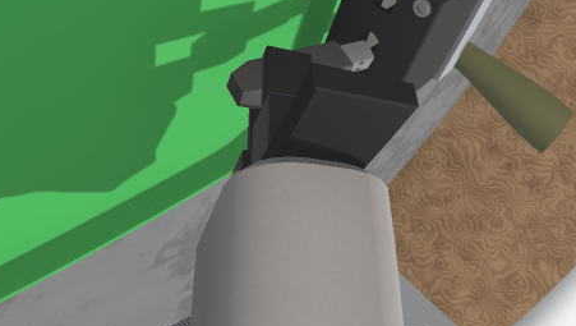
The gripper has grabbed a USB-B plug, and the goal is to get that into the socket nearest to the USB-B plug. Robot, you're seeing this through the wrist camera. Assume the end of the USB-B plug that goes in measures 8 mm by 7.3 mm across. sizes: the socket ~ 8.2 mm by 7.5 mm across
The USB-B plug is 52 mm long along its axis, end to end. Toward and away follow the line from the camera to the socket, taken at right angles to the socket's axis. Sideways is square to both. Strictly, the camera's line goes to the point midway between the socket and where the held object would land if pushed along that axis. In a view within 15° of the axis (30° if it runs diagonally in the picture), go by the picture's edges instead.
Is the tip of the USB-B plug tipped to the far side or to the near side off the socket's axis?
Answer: near side
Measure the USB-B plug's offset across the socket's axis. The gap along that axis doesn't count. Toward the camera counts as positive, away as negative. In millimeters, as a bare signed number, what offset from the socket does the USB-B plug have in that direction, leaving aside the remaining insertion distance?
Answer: 1.7
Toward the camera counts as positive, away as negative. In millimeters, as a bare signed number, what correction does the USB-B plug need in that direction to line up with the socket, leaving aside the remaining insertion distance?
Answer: -1.7
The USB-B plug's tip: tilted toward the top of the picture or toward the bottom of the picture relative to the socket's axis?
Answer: down
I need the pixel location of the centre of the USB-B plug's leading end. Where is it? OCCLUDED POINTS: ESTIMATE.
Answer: [365, 55]
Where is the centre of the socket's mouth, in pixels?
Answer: [368, 41]
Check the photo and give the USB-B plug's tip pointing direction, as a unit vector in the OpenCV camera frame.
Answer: [0.83, -0.21, 0.52]
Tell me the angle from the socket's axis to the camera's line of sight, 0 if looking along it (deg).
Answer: 44
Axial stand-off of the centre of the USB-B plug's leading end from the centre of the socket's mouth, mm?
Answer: 6.6 mm
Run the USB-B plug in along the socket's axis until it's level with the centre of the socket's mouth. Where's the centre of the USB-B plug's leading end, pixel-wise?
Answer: [376, 48]
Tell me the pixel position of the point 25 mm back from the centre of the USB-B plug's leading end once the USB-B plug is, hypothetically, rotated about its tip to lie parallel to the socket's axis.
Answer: [317, 84]
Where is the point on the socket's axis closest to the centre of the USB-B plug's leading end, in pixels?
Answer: [357, 47]
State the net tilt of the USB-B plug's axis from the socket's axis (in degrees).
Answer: 12
